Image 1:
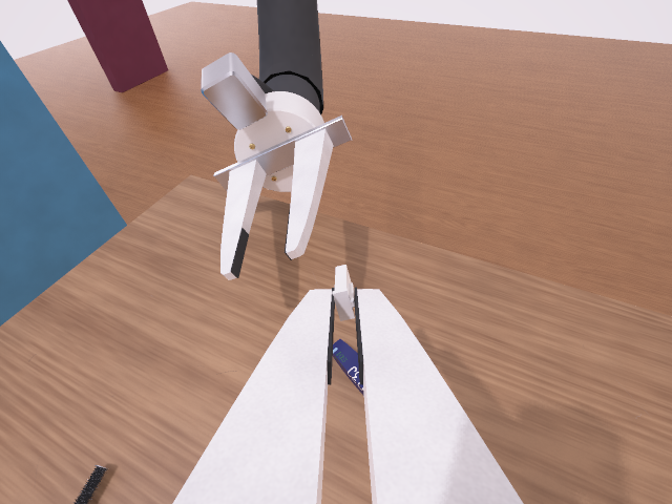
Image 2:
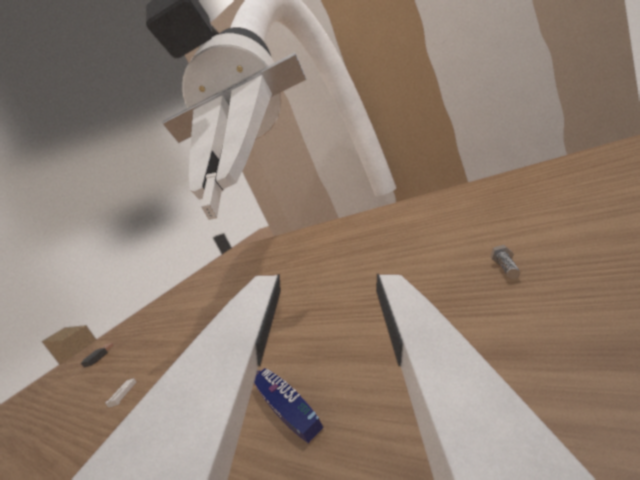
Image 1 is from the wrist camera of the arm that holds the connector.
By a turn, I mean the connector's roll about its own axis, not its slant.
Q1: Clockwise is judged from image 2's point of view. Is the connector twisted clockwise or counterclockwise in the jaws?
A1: clockwise

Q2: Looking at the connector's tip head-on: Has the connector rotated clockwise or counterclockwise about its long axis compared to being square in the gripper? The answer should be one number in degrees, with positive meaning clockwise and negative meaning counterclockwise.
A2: 14
